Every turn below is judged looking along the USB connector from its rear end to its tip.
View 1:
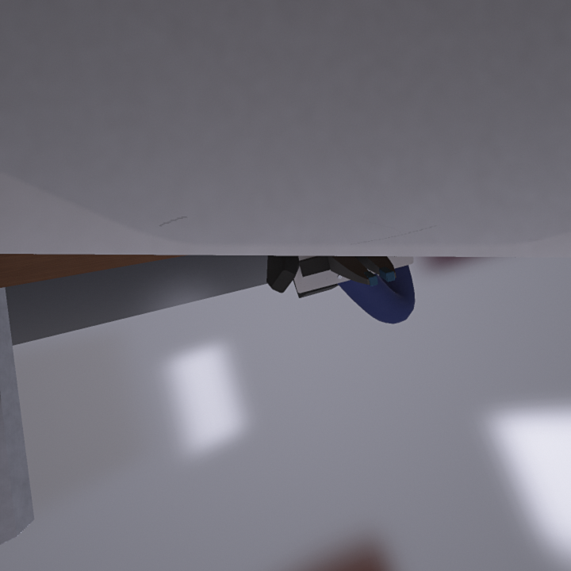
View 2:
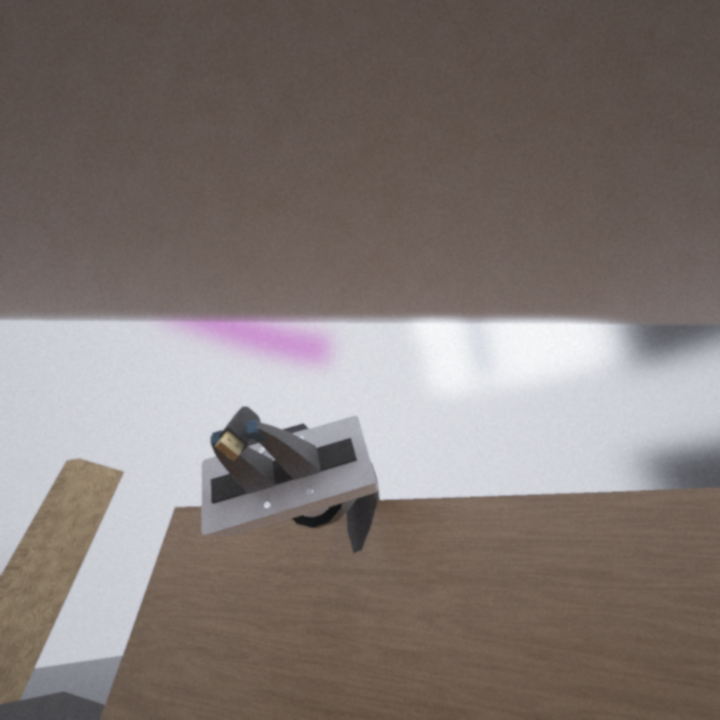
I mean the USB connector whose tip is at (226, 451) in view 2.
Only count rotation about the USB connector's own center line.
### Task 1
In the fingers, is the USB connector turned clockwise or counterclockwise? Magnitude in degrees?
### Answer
Clockwise, 29°
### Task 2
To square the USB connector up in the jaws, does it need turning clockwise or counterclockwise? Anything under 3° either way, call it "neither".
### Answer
Counterclockwise
